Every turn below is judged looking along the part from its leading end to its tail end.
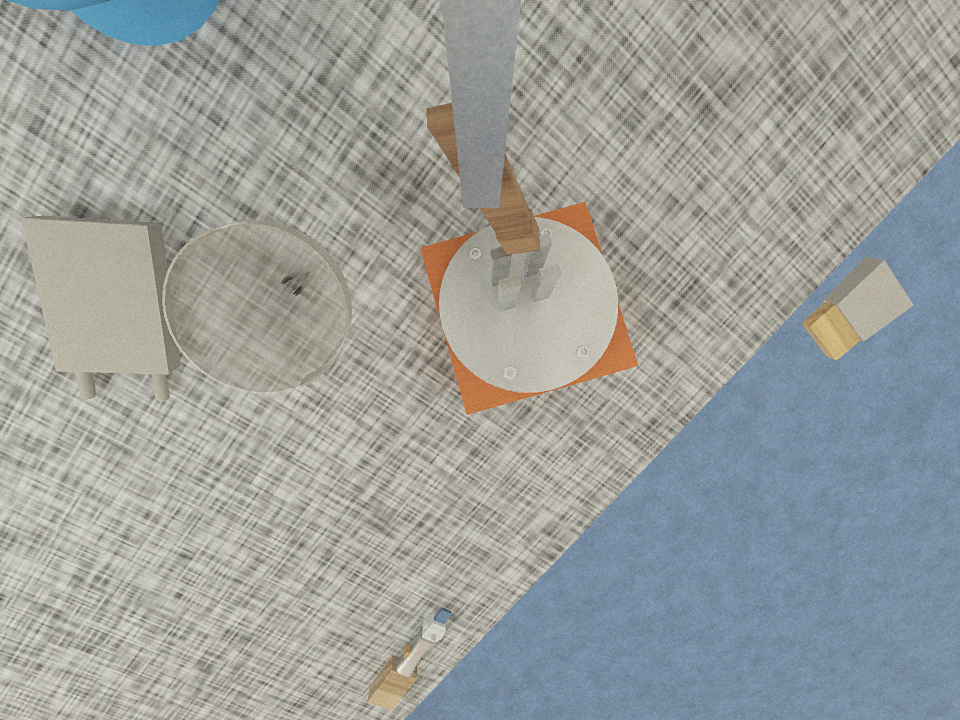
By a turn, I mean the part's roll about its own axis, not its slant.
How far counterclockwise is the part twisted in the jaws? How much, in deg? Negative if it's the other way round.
2
